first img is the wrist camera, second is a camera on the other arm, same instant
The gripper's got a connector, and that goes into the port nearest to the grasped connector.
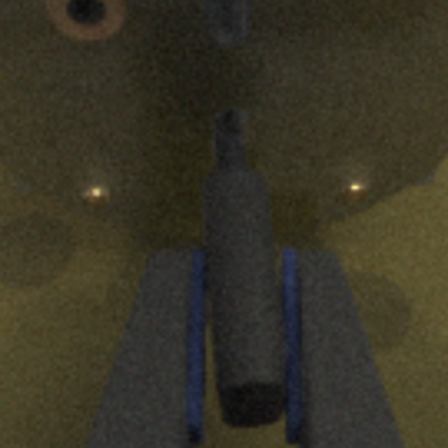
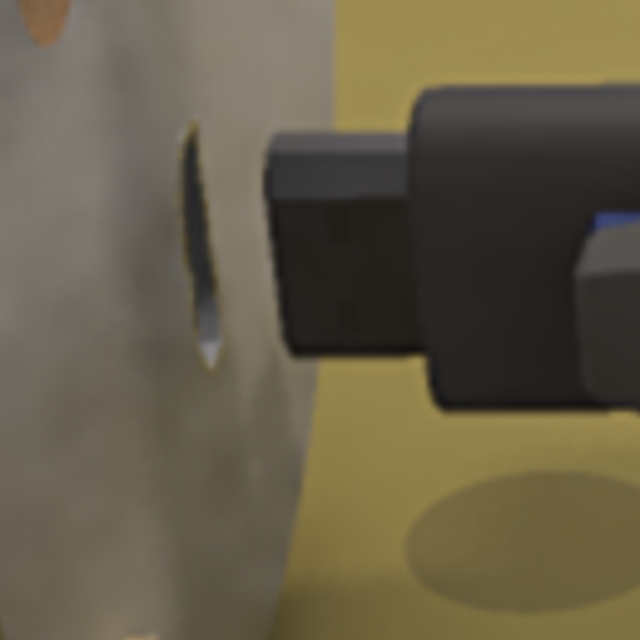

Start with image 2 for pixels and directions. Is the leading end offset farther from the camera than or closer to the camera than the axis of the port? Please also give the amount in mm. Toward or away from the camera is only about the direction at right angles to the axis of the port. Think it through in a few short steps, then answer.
Image 2: leading end at (277, 254), port at (198, 256)
Image 1: leading end at (229, 162), port at (229, 140)
Let g be the gap along the axis, d the offset away from image 2's camera, and s the offset downward in image 2
s ≈ -0.2 mm
In image 2 it looks 4.7 mm out along the axis: 0.97 g + 0.25 d = 4.7
In image 1 it looks 0.0 mm across the axis (right is positive): 0.88 d - 0.47 s = 0.0
Solving: g = 4.9 mm, d = -0.1 mm
So: closer, 0.1 mm
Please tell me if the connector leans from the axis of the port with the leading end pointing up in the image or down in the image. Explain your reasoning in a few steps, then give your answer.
Leading end at (277, 254)
10 mm back along its center line: (442, 252)
If it were straight, that would be at (441, 256)
The difference has a component of 4.5 px up in the image
At about 16.74 px/mm, that's 4.5 / 16.74 = 0.3 mm
Its tail end leans asin(0.3 / 10) = 2° that way, so its leading end points down in the image
So: down
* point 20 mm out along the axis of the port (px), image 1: (231, 239)
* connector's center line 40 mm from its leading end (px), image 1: (251, 389)
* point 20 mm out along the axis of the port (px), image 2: (525, 261)
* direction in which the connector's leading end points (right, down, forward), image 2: [-1.00, 0.01, 0.06]
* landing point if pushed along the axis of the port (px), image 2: (198, 253)
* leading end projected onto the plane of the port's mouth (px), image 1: (229, 140)
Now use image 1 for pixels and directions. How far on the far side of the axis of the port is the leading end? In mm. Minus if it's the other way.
-0.2
